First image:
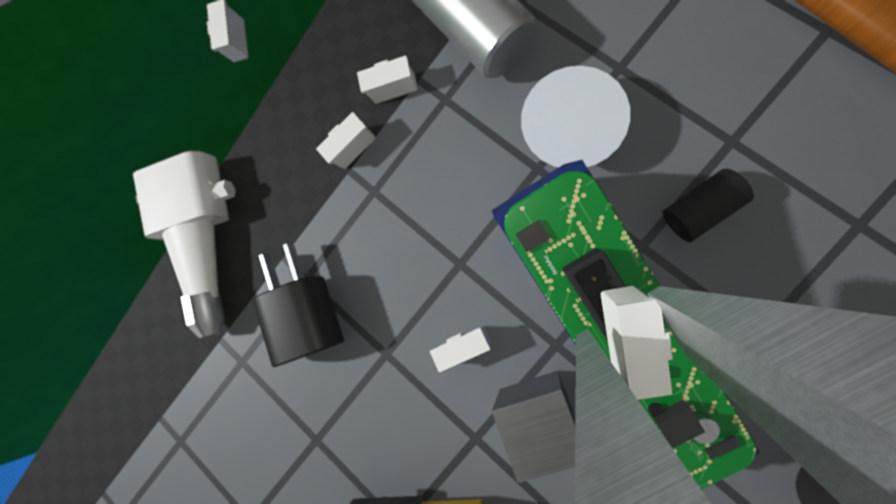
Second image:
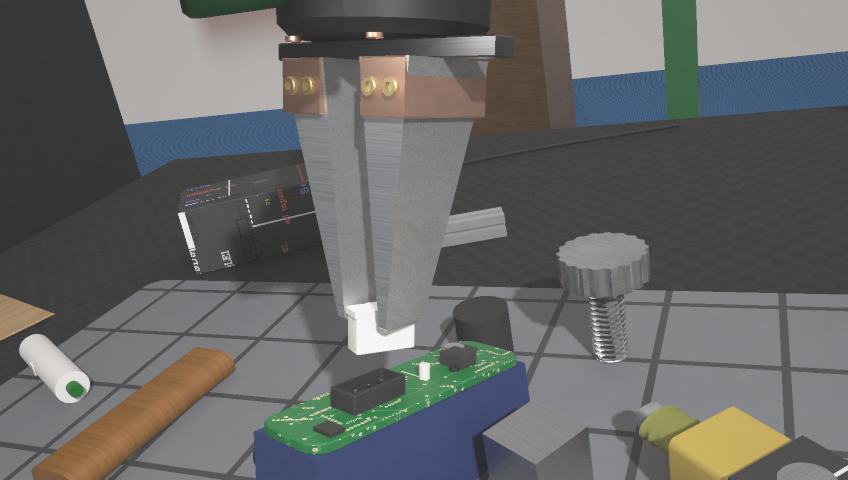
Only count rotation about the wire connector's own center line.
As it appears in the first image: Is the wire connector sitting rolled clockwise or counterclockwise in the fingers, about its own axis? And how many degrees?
clockwise, 23°
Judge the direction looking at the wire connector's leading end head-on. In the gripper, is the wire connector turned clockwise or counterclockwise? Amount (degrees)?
counterclockwise, 23°
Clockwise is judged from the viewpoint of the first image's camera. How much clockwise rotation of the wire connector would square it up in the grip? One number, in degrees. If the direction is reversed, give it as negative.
-23
